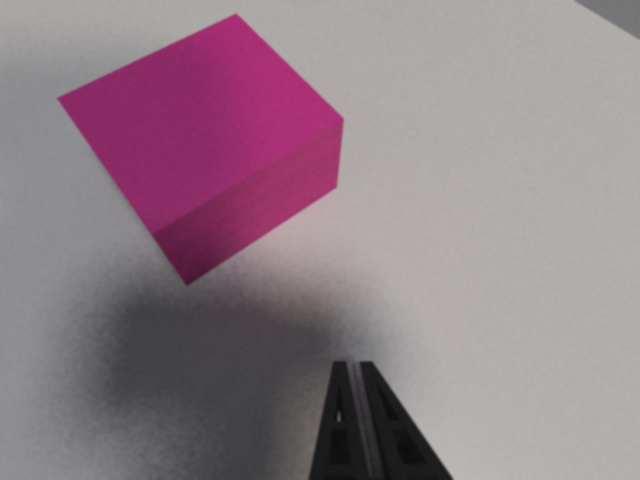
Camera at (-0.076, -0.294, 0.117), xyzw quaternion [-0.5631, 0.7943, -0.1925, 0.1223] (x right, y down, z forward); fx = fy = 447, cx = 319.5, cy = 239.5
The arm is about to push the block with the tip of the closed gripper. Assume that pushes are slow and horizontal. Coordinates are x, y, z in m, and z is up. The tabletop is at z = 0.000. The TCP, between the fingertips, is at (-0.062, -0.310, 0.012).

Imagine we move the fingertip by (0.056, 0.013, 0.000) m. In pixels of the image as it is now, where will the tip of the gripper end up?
(235, 189)

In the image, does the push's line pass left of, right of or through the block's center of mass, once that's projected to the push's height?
Through it

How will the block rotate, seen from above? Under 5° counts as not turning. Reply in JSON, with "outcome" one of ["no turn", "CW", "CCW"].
{"outcome": "no turn"}

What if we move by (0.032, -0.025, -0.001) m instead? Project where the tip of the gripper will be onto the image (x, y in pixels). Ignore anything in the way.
(395, 223)

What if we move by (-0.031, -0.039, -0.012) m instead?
(547, 447)

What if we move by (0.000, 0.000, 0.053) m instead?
(391, 290)

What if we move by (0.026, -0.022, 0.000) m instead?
(395, 246)
